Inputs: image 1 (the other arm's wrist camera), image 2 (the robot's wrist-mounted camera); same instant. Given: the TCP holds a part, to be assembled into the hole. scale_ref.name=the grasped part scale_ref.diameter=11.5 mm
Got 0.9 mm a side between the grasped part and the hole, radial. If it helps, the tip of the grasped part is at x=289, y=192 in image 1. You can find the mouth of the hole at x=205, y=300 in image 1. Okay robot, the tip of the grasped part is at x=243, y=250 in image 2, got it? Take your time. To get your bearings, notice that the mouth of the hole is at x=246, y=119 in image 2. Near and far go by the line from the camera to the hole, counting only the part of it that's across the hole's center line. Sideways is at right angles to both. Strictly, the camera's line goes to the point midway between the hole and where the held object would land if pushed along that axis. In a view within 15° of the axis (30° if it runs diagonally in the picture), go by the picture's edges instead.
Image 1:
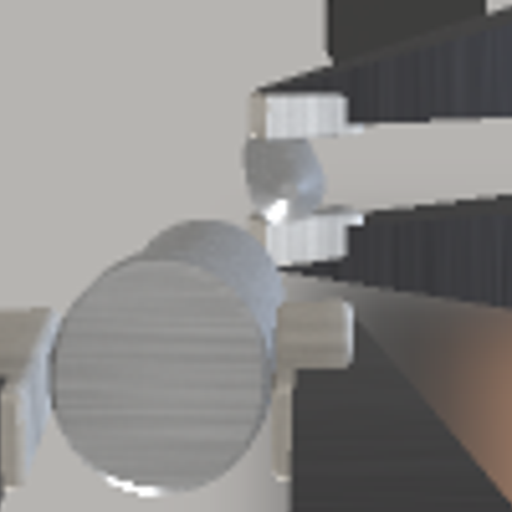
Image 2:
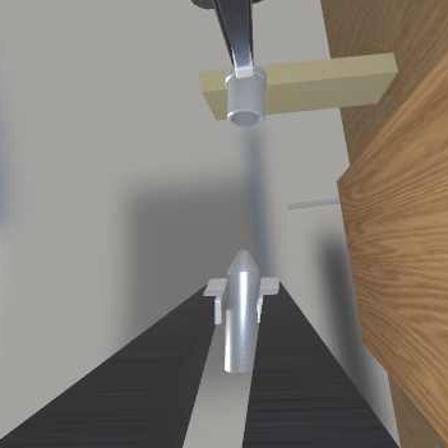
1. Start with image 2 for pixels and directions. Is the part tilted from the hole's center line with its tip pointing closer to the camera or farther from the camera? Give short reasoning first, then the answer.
If it were straight, the part would be seen about 81° from end-on
It's seen about 90° from end-on
Its tail end leans 90 - 81 = 9° farther from the camera, so its tip points closer to the camera
Final answer: Closer
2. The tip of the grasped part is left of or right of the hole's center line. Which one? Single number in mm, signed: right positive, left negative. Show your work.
Tip at x=243, y=250, hole at x=246, y=119
Gap along the axis ≈ 56.2 mm
Pushed straight in, it lands at x=244, y=116
Its miss has a component of 1.3 px left
Scale that way ≈ 2.29 px/mm
Offset = 1.3 / 2.29 = 0.6 mm
Final answer: -0.6
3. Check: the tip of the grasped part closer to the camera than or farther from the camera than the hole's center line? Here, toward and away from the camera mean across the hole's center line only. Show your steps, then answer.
Image 2: tip at x=243, y=250, hole at x=246, y=119
Image 1: tip at x=289, y=192, hole at x=205, y=300
Let g be the gap along the axis, d the offset away from image 2's camera, and s the offset to the right in image 2
s ≈ -0.6 mm
In image 2 it looks 47.2 mm out along the axis: 0.86 g + 0.51 d = 47.2
In image 1 it looks 2.3 mm across the axis (right is positive): -0.79 d - 0.61 s = 2.3
Solving: g = 56.3 mm, d = -2.4 mm
Final answer: Closer
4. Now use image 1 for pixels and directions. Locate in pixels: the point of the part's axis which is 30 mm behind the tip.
x=278, y=160
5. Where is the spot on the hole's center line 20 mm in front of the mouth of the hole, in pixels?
x=234, y=252
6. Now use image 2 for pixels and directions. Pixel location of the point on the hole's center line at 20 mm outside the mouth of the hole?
x=245, y=160
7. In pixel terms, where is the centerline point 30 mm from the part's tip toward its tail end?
x=242, y=344
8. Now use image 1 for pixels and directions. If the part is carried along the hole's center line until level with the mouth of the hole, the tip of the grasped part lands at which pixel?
x=229, y=303
